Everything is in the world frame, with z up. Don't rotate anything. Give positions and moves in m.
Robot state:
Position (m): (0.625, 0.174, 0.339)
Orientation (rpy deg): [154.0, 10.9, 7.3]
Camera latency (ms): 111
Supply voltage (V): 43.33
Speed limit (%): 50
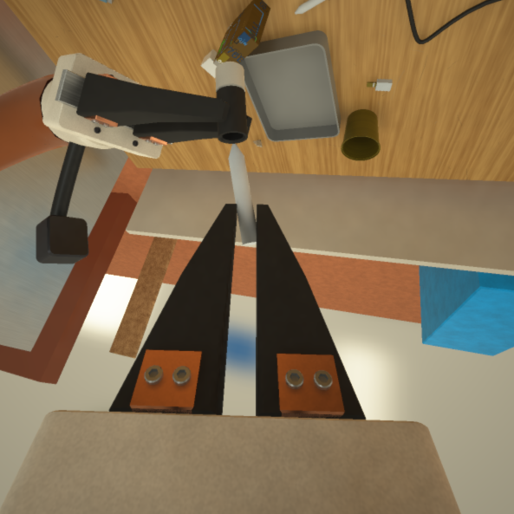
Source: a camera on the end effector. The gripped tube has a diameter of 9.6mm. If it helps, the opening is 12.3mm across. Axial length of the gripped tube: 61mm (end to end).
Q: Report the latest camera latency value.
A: 111 ms
